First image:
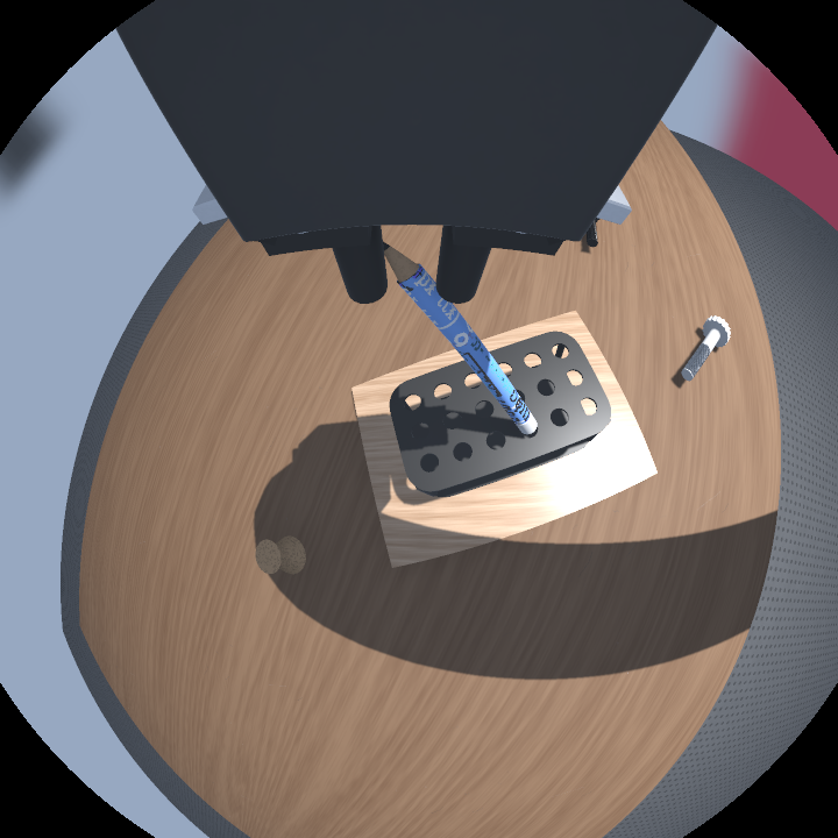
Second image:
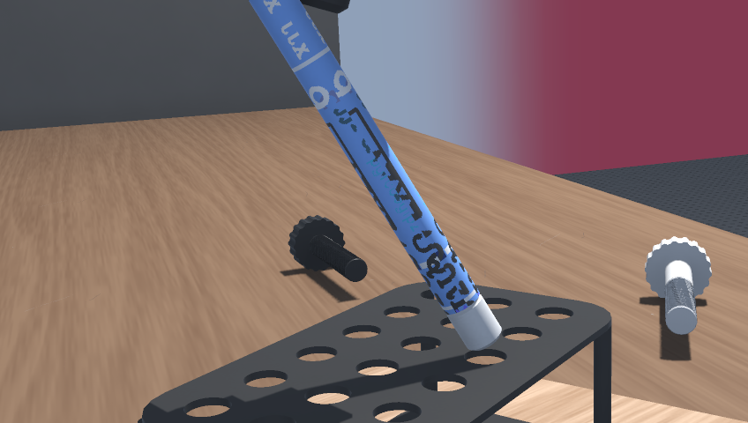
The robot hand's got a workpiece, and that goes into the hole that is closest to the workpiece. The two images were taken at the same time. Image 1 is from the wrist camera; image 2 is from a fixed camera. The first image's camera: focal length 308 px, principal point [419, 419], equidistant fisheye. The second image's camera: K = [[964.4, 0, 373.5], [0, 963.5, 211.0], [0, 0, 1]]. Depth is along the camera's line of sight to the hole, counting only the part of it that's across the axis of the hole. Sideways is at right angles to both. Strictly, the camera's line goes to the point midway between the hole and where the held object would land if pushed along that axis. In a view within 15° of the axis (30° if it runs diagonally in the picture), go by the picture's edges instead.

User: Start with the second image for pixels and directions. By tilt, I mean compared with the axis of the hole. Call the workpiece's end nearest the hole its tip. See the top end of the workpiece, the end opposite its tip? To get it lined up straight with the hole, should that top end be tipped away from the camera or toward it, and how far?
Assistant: Away from the camera, 6 degrees.

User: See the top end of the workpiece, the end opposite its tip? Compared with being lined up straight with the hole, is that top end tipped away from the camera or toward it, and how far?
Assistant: Toward the camera, 6 degrees.

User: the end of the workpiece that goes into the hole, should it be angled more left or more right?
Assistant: left

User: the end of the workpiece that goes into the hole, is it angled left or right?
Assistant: right
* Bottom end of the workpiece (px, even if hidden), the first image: [529, 427]
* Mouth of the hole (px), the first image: [528, 428]
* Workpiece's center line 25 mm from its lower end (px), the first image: [511, 402]
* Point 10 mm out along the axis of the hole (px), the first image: [530, 423]
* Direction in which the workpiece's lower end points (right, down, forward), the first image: [0.60, 0.50, 0.62]
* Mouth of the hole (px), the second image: [485, 356]
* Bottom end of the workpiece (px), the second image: [486, 340]
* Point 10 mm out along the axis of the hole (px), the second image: [484, 318]
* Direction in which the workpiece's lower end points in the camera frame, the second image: [0.52, 0.82, 0.22]
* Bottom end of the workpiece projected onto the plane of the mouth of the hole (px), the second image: [486, 356]
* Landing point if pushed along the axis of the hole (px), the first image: [528, 429]
